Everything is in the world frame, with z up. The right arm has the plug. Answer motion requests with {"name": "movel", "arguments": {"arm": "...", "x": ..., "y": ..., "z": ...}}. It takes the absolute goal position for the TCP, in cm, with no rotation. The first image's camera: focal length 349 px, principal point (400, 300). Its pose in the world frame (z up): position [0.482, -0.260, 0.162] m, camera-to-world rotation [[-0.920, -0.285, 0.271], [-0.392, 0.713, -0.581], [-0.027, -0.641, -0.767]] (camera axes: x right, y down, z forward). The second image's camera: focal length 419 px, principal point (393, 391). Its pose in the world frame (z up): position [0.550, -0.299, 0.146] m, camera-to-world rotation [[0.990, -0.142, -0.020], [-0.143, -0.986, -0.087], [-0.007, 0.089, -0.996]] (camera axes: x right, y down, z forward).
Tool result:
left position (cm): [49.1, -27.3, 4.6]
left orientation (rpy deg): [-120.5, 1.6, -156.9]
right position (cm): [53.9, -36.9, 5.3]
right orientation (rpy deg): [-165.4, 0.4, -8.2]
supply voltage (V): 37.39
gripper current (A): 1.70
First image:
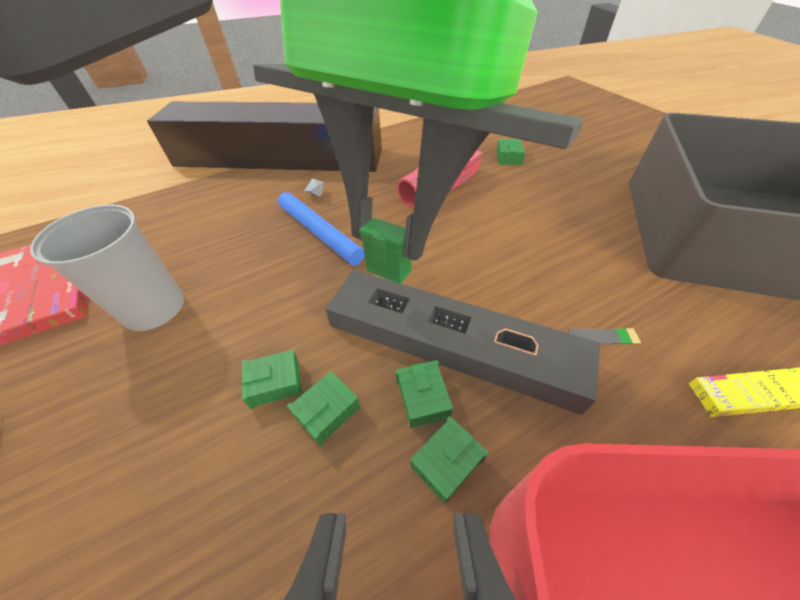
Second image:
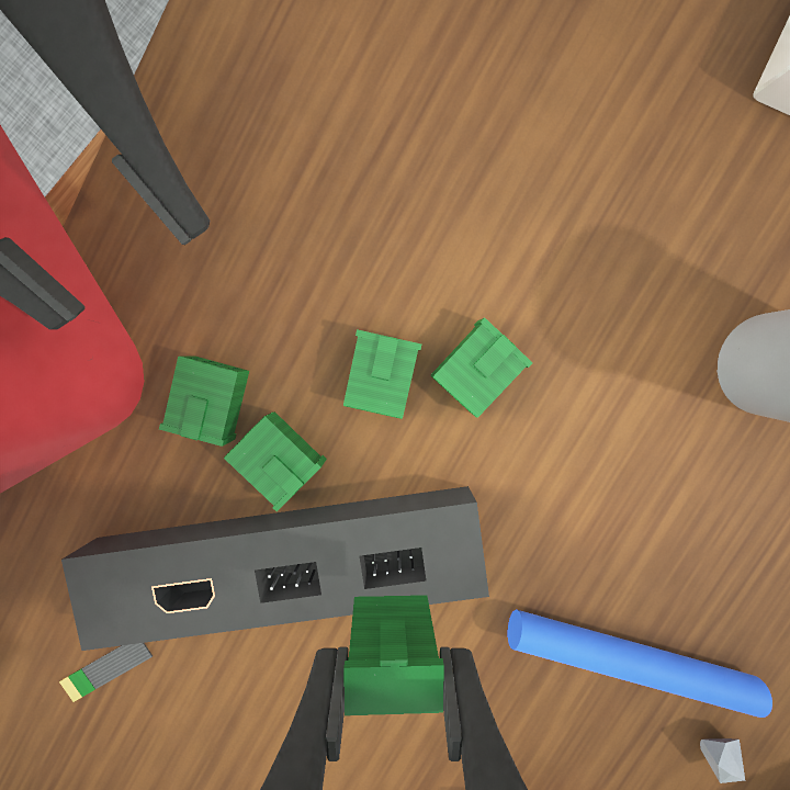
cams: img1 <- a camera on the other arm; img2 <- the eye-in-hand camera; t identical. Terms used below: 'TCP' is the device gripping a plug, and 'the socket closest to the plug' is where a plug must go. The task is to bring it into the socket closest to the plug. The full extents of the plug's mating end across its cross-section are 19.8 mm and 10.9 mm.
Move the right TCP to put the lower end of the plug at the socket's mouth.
{"name": "movel", "arguments": {"arm": "right", "x": 54.0, "y": -36.7, "z": 3.2}}
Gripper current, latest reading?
1.70 A
